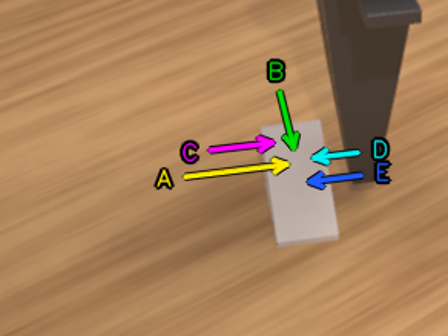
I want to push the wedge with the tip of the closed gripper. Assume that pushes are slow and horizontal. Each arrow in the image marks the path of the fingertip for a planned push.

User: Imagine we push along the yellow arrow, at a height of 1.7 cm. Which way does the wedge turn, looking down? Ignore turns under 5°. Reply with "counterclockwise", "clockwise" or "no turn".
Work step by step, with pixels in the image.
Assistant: The push goes from (185, 176) to (286, 164).
In the image, it goes mostly right.
The center of mass is at (297, 182). Projected to the push's height, it's at (297, 175).
The push's line passes above the center of mass.
Pushing right, above the center of mass, turns it clockwise.
Answer: clockwise
